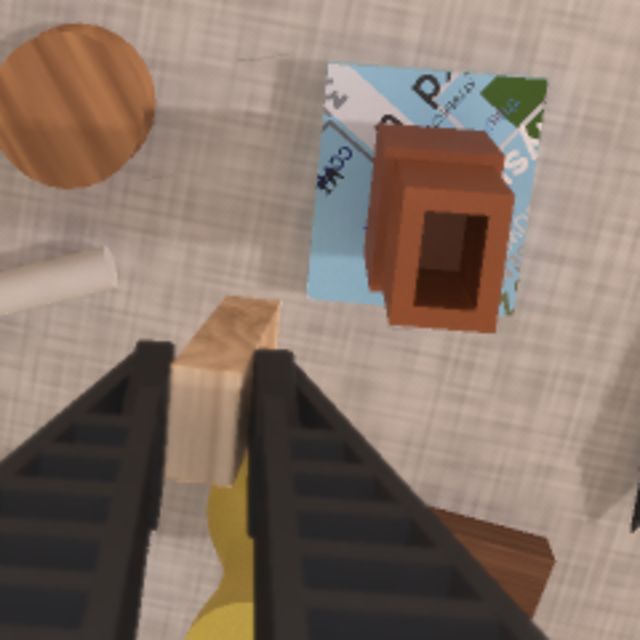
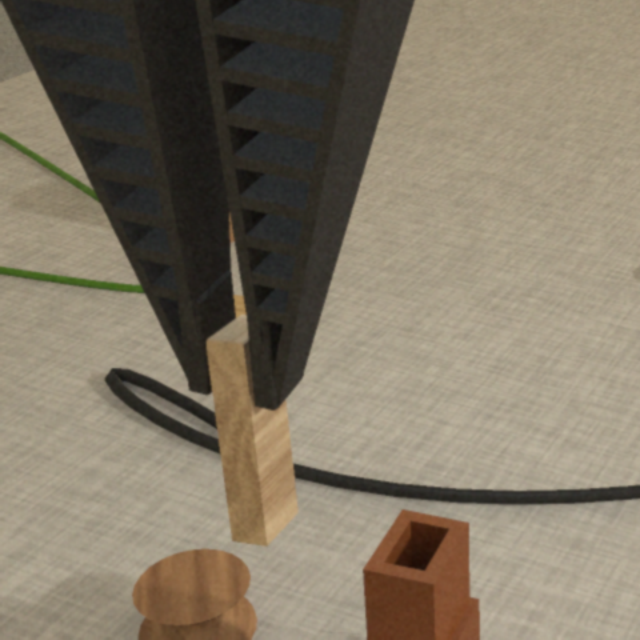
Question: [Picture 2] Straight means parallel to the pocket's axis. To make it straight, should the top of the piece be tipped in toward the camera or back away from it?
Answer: It should be tipped 8 degrees in toward the camera.
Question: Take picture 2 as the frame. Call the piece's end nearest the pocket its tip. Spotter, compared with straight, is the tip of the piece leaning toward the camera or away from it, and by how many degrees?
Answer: Toward the camera, 8°
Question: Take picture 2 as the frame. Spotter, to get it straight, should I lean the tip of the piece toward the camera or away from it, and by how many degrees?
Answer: Away from the camera, 8°
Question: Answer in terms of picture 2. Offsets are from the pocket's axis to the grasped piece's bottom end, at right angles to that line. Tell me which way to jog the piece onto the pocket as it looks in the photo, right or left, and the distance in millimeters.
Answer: Right, 36 millimeters
